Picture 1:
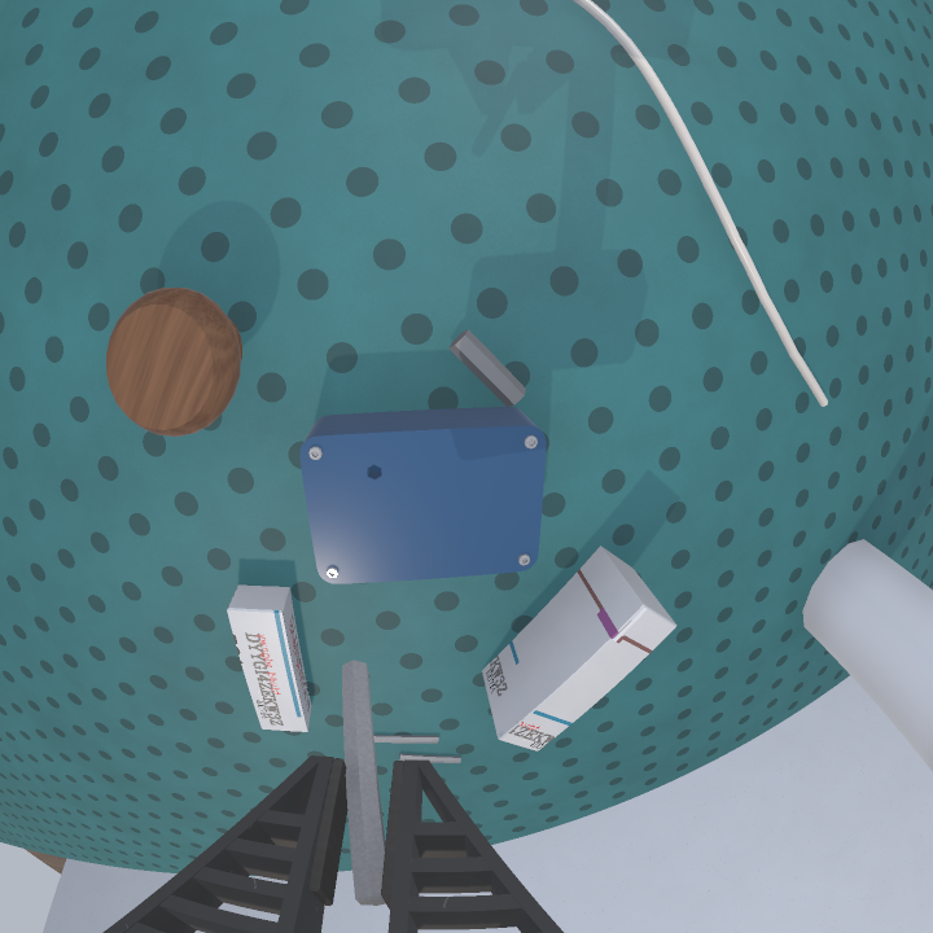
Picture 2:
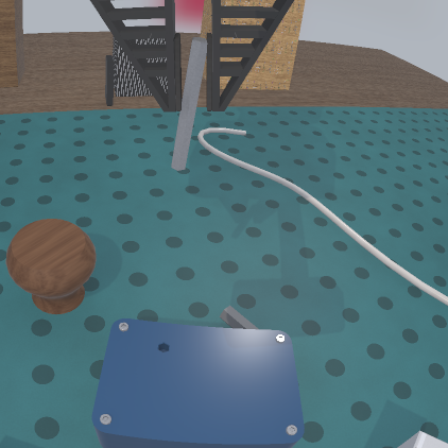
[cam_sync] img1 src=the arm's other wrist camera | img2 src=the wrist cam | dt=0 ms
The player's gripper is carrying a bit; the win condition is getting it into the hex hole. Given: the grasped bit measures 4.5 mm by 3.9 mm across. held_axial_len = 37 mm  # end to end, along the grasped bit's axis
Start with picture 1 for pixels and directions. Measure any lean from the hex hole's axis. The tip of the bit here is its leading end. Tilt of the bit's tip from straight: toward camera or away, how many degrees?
Toward, 4°

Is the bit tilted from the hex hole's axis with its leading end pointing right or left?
Left

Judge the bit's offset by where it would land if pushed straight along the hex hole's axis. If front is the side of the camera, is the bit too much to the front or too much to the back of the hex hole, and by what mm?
Too much to the front, 2.3 mm.

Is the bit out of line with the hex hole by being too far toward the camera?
Yes
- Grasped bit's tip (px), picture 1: (355, 667)
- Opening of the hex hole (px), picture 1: (374, 472)
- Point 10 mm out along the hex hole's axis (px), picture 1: (373, 484)
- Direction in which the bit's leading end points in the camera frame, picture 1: [-0.18, -0.44, 0.88]
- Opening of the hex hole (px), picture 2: (163, 347)
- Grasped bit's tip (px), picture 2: (178, 166)
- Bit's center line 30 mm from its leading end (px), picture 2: (195, 68)
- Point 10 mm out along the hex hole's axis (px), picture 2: (164, 334)
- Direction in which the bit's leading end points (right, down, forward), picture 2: [-0.17, 0.83, 0.54]
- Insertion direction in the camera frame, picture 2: [-0.10, 0.87, 0.48]
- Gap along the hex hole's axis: 89.3 mm
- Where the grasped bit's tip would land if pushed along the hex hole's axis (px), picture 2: (163, 342)
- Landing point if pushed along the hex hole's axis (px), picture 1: (373, 465)
